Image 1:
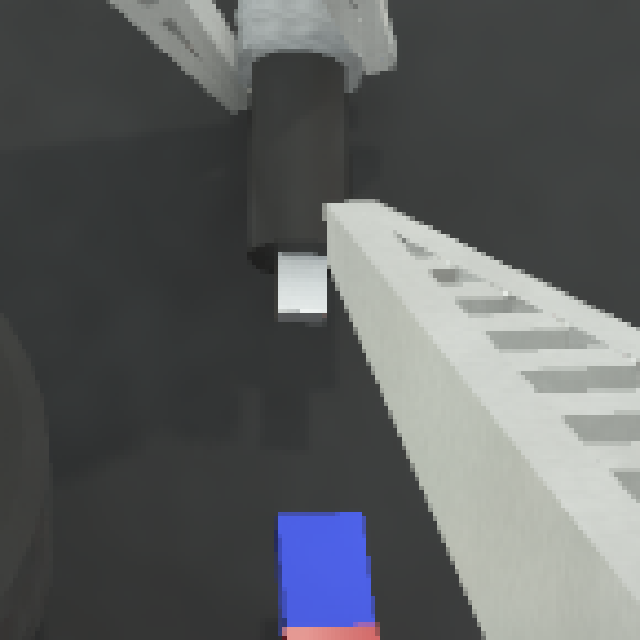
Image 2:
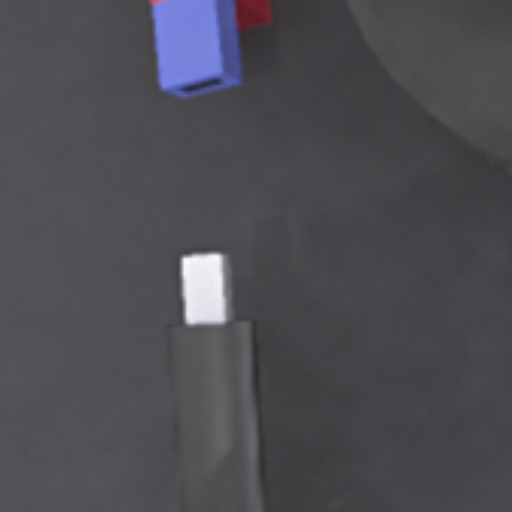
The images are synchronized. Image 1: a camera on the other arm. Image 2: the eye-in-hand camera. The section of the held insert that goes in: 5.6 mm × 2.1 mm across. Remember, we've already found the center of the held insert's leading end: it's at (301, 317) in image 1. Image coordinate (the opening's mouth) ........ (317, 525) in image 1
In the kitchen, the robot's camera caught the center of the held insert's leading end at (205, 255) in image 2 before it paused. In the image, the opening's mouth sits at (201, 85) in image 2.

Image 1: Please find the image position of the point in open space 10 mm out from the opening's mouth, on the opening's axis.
(309, 443)
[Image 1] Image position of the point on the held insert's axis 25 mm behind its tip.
(299, 157)
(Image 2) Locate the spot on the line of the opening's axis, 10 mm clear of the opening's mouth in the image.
(208, 155)
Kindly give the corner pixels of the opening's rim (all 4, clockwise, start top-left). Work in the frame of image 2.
(177, 88), (217, 78), (226, 82), (187, 92)
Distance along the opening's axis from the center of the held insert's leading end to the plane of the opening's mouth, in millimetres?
24.1 mm
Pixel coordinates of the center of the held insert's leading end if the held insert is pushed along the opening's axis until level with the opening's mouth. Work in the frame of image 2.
(187, 78)
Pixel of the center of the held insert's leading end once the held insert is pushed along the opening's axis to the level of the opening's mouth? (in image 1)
(320, 508)
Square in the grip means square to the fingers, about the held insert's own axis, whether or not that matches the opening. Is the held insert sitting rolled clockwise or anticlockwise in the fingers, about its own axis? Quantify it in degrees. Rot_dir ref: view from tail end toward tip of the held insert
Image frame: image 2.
Can't tell exactly from this view: somewhere between 2° anticlockwise and 35° anticlockwise. A closer look or another angle would help.
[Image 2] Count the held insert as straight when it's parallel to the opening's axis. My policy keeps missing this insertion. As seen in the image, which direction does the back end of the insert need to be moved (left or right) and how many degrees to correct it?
Right, 2 degrees
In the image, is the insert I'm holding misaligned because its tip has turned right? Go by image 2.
Yes
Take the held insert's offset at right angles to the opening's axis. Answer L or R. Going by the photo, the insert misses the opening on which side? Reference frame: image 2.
L
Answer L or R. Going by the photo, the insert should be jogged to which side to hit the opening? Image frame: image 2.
R
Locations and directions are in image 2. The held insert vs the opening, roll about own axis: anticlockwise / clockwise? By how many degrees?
Can't tell exactly from this view: probably between 24° clockwise and 9° anticlockwise. I'd look again from closer, or from another side.
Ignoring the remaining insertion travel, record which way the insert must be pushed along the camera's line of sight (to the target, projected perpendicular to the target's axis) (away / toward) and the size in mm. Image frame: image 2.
Away, 3.5 mm
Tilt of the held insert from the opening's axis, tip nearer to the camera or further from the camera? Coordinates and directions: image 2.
nearer
